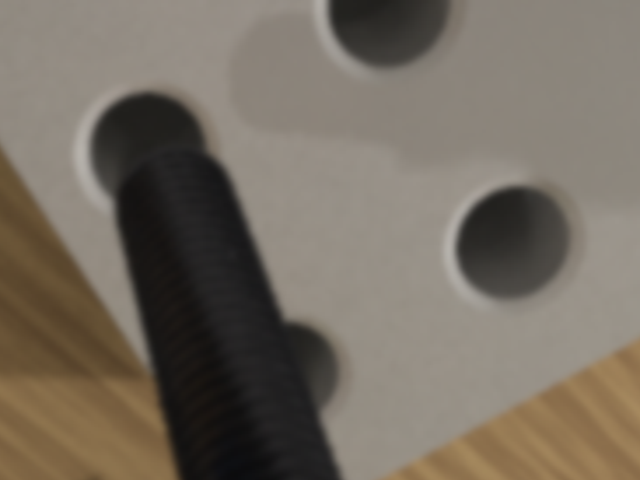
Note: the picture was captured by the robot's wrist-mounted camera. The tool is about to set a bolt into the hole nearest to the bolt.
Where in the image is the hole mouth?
(147, 156)

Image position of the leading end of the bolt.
(173, 199)

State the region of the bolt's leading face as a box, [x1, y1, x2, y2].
[112, 143, 233, 253]

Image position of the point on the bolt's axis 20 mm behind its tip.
(210, 322)

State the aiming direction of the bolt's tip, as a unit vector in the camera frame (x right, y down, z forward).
[-0.18, -0.68, 0.71]

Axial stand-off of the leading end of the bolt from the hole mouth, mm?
Hard to tell from nearly end-on: about 22 to 40 mm. A side view would help.

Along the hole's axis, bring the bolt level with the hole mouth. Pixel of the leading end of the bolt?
(174, 139)

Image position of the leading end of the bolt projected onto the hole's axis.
(141, 219)

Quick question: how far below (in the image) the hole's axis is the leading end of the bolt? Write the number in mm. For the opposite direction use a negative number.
-1.8

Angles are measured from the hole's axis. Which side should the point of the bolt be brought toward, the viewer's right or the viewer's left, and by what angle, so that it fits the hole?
The viewer's right, 9°

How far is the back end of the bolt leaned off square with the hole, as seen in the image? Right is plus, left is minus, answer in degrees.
9°

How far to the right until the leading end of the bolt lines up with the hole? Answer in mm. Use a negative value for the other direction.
-3.0

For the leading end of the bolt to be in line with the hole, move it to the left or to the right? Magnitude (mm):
3.0 mm left

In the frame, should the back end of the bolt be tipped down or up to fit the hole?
up

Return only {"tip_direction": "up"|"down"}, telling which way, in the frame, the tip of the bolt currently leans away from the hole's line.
{"tip_direction": "up"}
